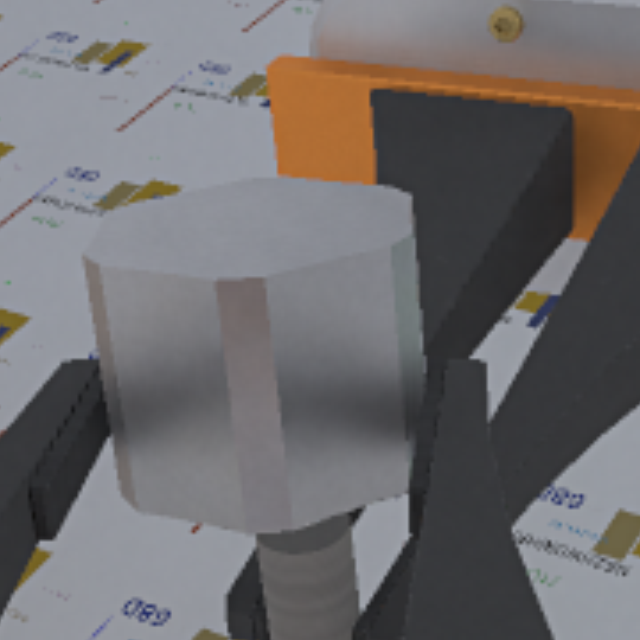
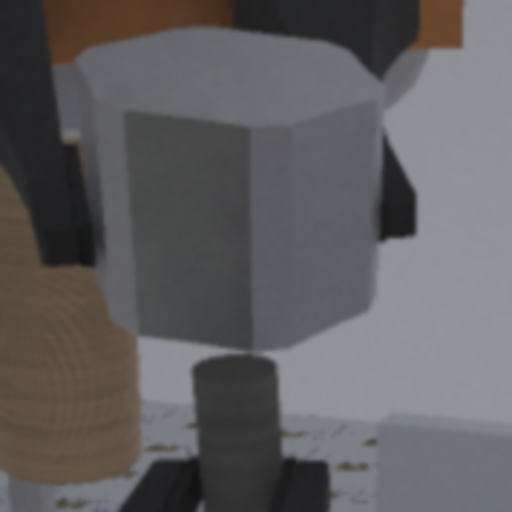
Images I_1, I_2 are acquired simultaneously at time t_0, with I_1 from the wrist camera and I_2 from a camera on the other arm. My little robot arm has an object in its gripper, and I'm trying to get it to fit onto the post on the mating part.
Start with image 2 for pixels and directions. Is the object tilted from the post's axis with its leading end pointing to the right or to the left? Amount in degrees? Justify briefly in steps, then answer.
Leading end at (235, 286)
20 mm back along its center line: (231, 81)
If it were straight, that would be at (221, 72)
The difference has a component of 9.0 px to the right
At about 11.38 px/mm, that's 9.0 / 11.38 = 0.8 mm
Its tail end leans asin(0.8 / 20) = 2° that way, so its leading end points to the left
=> Left, 2°
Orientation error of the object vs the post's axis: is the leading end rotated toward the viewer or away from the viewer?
Away
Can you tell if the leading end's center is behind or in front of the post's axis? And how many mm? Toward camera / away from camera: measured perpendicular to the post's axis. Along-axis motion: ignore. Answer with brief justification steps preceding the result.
Image 2: leading end at (235, 286), post at (234, 368)
Image 1: leading end at (281, 460), post at (302, 524)
Let g be the gap along the axis, d the offset away from image 2's camera, and s the offset to the right in image 2
s ≈ 0.6 mm
In image 2 it looks 7.8 mm out along the axis: 0.94 g + 0.34 d = 7.8
In image 1 it looks 5.6 mm out along the axis: 0.8 g - 0.57 d + 0.19 s = 5.6
Solving: g = 7.8 mm, d = 1.3 mm
=> Behind, 1.3 mm
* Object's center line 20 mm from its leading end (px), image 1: (255, 233)
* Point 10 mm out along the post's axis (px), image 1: (290, 429)
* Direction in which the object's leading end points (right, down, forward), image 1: [0.04, 0.92, 0.39]
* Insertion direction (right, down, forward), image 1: [0.02, 0.84, 0.54]
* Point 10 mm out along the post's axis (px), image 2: (227, 269)
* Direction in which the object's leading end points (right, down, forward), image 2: [-0.09, 0.82, 0.56]
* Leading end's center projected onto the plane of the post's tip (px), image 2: (241, 362)
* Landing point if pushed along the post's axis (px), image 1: (291, 533)
